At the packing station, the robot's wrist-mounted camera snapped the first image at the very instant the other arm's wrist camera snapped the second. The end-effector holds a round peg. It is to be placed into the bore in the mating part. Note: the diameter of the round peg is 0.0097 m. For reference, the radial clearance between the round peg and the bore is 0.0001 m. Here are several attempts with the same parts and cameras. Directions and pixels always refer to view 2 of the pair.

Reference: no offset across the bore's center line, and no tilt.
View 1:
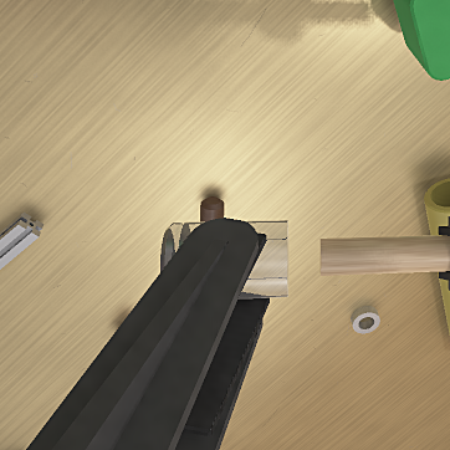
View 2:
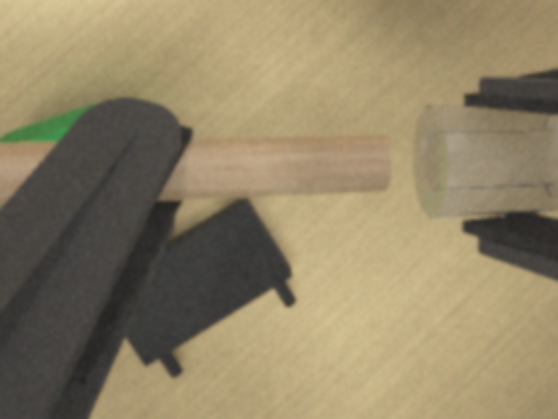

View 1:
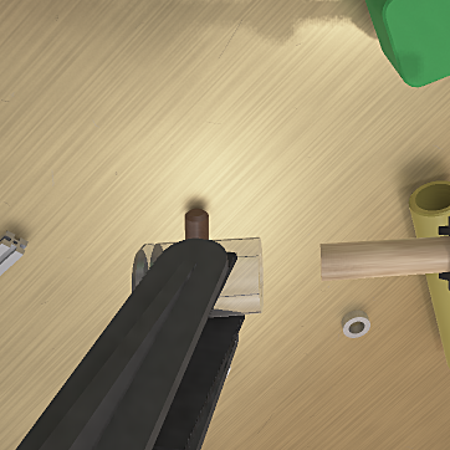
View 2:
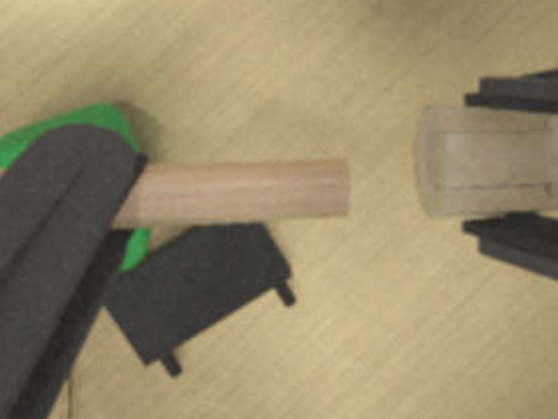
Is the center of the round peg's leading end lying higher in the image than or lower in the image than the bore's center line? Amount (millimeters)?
Lower, 4.0 mm
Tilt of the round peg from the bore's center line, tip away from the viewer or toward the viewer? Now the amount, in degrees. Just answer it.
0 degrees
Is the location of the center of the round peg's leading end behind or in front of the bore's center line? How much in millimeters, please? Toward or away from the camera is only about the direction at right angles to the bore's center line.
In front, 0.3 mm
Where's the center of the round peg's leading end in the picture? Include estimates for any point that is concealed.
(344, 187)

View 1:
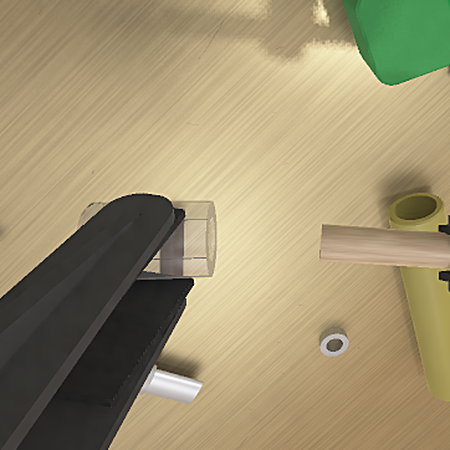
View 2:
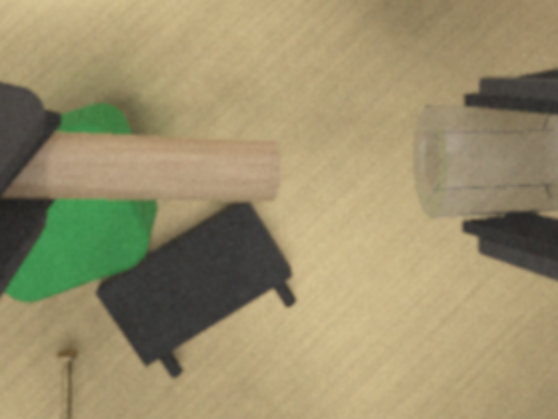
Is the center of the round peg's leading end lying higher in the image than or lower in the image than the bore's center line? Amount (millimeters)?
Lower, 0.8 mm
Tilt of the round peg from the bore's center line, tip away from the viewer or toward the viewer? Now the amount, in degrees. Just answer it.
Away, 4 degrees
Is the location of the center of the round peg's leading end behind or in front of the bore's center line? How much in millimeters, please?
In front, 3.3 mm
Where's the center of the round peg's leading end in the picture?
(274, 171)

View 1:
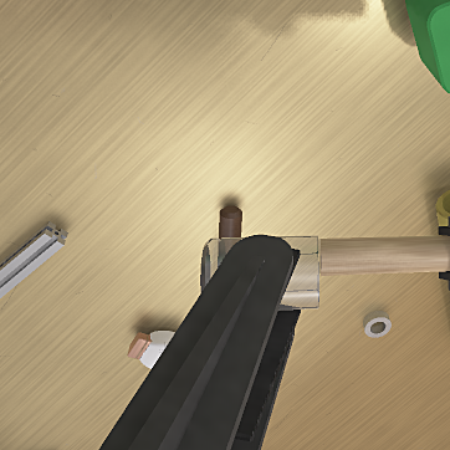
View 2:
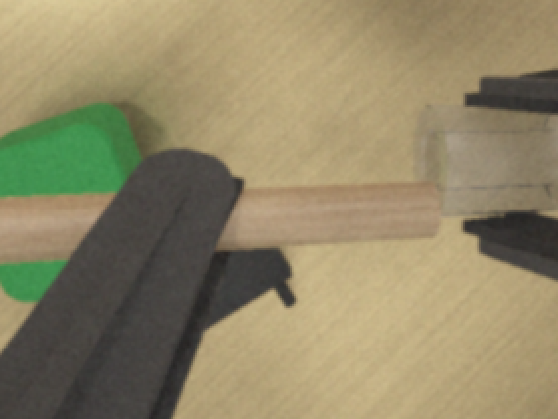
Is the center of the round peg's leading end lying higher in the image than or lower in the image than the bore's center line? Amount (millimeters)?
Lower, 8.2 mm
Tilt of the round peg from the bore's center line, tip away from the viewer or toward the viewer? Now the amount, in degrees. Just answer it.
0 degrees
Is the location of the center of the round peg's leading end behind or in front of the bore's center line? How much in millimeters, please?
In front, 1.3 mm
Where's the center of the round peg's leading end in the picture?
(431, 209)

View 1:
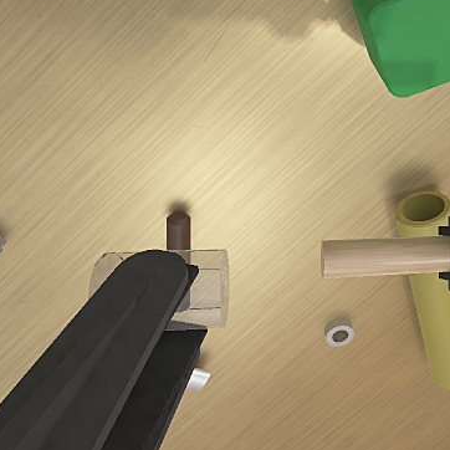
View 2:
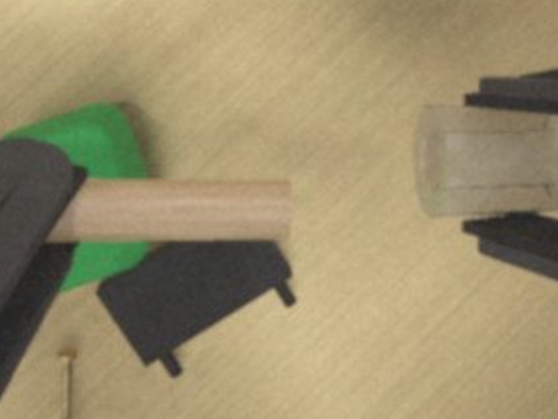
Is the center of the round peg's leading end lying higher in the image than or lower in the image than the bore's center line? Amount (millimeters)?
Lower, 7.1 mm
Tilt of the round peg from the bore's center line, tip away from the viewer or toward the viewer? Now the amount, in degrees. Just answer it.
Toward, 3 degrees
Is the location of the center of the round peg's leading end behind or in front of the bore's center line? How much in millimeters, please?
Behind, 2.6 mm
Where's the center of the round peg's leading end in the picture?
(288, 209)

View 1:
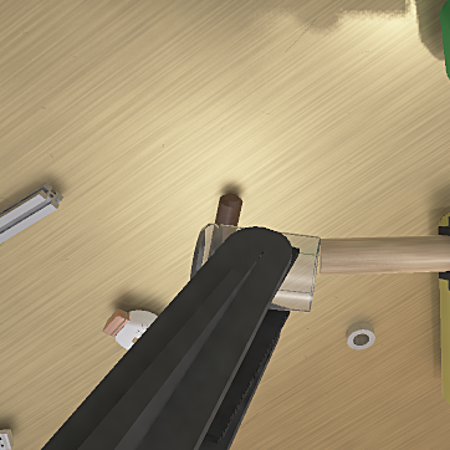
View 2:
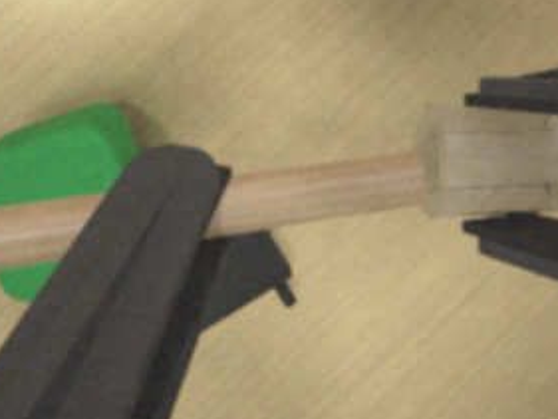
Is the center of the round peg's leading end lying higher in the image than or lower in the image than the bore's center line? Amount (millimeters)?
Lower, 2.8 mm
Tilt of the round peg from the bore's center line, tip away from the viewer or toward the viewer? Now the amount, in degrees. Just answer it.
Toward, 6 degrees
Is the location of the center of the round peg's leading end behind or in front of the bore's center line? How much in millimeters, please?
Behind, 3.5 mm
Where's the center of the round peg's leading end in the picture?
(419, 177)
